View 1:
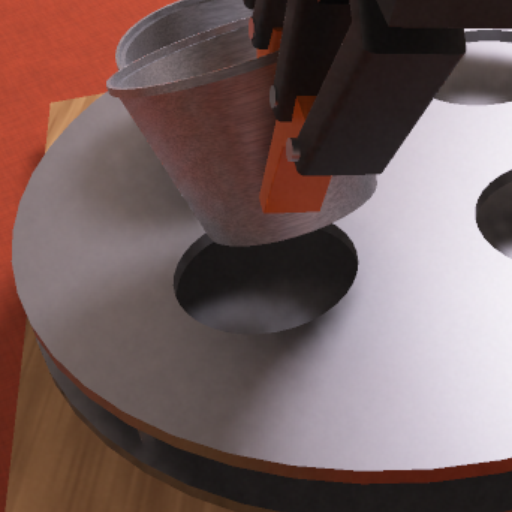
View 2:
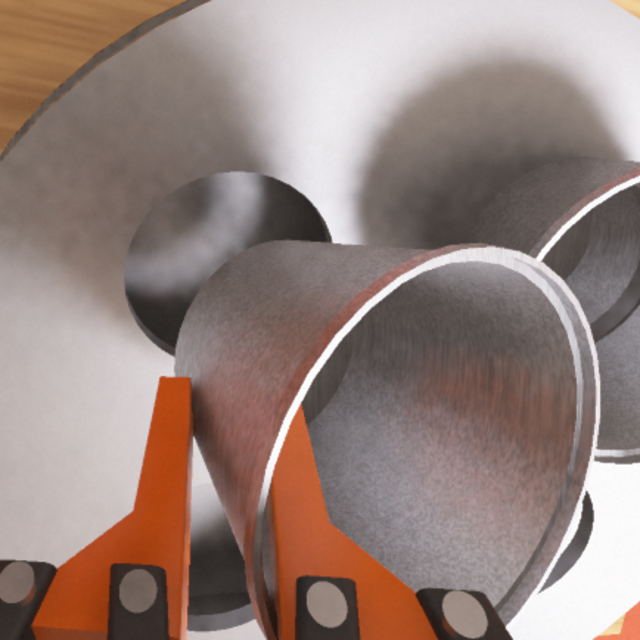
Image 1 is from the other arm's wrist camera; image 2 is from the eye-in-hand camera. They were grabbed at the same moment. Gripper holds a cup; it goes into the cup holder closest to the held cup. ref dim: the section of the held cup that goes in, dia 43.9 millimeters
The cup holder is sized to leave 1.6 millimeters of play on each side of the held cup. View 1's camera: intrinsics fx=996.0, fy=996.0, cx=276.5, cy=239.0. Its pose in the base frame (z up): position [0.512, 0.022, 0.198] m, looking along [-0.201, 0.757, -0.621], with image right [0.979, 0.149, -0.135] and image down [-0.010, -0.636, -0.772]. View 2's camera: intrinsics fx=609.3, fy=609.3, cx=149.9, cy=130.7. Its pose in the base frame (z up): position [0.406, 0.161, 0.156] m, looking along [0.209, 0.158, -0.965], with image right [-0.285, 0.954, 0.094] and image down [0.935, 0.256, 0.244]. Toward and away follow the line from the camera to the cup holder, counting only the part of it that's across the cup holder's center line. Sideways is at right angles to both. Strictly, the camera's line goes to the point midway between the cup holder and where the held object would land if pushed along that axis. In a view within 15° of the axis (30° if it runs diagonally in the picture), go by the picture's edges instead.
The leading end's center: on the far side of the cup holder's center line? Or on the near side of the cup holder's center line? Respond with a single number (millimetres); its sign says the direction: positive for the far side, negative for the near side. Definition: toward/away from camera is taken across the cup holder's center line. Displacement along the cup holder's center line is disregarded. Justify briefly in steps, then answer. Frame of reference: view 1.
View 1: leading end at (291, 206), cup holder at (265, 268)
View 2: leading end at (271, 345), cup holder at (231, 273)
Let g be the gap along the axis, d the offset away from view 1's camera, and s the offset to the right in view 1
s ≈ 9.2 mm
In view 1 it looks 13.9 mm out along the axis: 0.77 g + 0.64 d - 0.02 s = 13.9
In view 2 it looks 1.2 mm across the axis (right is positive): 0.89 d - 0.45 s = 1.2
Solving: g = 13.3 mm, d = 6.0 mm
=> 6.0
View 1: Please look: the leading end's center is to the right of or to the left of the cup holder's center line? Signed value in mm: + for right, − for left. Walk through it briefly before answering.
Leading end at (291, 206), cup holder at (265, 268)
Gap along the axis ≈ 13.4 mm
Pushed straight in, it lands at (298, 247)
Its miss has a component of 36.0 px right
Scale that way ≈ 3.92 px/mm
Offset = 36.0 / 3.92 = 9.2 mm
=> 9.2
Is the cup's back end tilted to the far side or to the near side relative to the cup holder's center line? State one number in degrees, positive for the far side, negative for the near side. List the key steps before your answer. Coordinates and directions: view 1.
If it were straight, the cup would be seen about 53° from end-on
It's seen about 72° from end-on
Its back end leans 72 - 53 = 19° to the far side, so its leading end points to the near side
=> 19
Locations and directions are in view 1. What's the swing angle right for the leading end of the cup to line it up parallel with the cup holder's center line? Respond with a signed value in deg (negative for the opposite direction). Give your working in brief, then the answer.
Leading end at (291, 206)
30 mm back along its center line: (255, 92)
If it were straight, that would be at (275, 103)
The difference has a component of 17.1 px left
At about 4.27 px/mm, that's 17.1 / 4.27 = 4.0 mm
Its back end leans asin(4.0 / 30) = 8° that way, so its leading end points right
=> -8
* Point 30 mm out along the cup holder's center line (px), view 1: (246, 171)
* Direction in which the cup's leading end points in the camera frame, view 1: [0.29, 0.89, 0.34]
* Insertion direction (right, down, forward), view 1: [0.14, 0.77, 0.62]
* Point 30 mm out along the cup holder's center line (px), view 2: (269, 355)
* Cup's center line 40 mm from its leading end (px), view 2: (433, 463)
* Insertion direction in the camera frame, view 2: [-0.09, -0.24, 0.97]
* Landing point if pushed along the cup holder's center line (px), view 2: (254, 310)
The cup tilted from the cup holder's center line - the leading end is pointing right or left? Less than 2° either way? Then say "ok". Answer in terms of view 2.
Left
